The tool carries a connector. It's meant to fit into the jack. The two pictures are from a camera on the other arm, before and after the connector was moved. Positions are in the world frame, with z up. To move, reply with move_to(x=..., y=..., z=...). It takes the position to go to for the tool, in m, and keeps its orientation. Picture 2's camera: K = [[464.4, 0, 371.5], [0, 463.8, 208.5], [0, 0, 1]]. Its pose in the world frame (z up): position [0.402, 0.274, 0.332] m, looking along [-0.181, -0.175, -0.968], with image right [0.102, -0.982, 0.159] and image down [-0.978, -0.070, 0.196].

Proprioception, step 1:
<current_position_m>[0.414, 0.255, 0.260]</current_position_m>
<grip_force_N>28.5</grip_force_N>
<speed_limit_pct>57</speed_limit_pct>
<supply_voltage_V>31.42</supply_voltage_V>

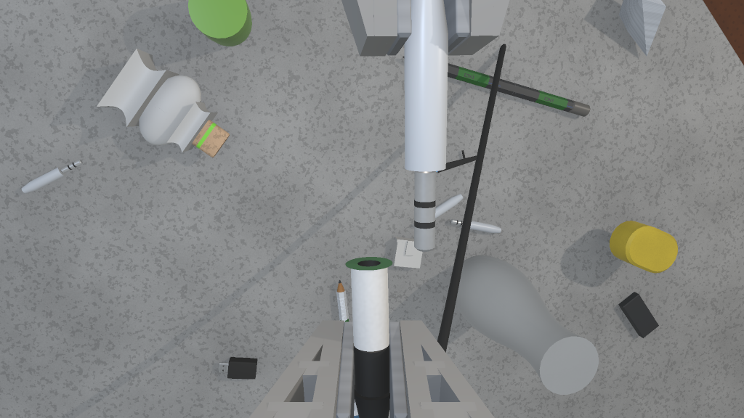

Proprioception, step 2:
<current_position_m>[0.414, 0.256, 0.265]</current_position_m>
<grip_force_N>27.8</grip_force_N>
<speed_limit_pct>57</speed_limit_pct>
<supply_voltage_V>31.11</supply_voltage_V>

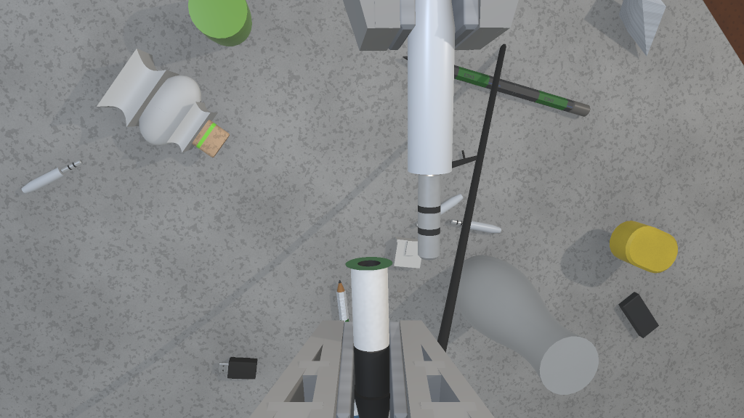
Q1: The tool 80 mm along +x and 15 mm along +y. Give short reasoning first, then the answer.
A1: Now at [0.414, 0.256, 0.265]
Move by [0.080, 0.015, 0.000]
x: 0.414 + 0.080 = 0.494
y: 0.256 + 0.015 = 0.271
z: 0.265 + 0.000 = 0.265
Answer: move_to(x=0.494, y=0.271, z=0.265)
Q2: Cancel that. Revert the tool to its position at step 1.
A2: move_to(x=0.414, y=0.255, z=0.260)
